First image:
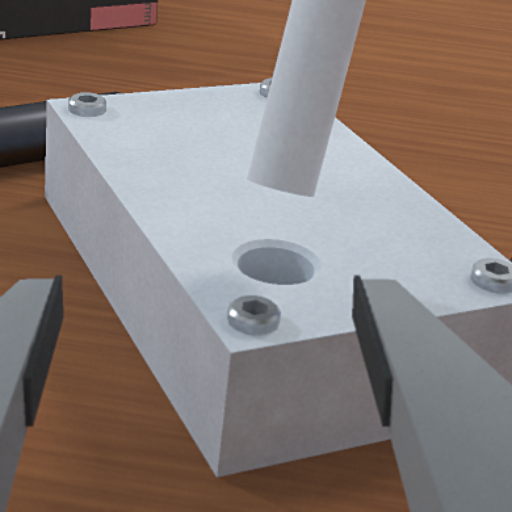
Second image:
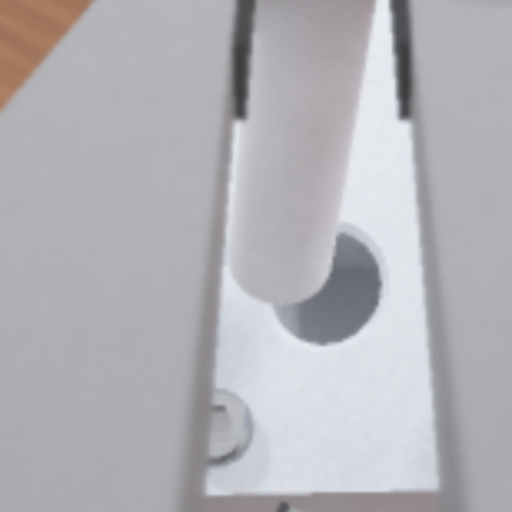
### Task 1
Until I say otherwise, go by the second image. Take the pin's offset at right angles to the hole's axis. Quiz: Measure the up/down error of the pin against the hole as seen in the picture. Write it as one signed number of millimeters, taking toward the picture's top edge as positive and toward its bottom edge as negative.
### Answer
-1 mm
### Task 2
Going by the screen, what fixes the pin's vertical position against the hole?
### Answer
Bring it higher
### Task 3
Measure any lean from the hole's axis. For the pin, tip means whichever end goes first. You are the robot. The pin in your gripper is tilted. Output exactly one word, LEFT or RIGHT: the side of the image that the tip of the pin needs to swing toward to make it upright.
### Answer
RIGHT
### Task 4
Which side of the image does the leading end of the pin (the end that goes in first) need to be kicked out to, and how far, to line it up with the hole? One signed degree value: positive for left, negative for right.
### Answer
-16.8°
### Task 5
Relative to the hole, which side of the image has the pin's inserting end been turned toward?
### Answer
Left
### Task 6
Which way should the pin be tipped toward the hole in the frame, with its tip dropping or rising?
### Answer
rising
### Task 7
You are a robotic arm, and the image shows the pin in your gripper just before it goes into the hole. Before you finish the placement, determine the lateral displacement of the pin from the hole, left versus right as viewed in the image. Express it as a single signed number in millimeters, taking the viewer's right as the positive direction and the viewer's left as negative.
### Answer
-1 mm
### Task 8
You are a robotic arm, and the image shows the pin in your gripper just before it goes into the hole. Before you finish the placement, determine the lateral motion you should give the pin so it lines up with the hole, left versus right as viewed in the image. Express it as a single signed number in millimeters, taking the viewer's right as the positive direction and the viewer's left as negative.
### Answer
+1 mm
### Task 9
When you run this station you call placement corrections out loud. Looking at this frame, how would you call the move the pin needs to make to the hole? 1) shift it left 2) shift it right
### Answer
2
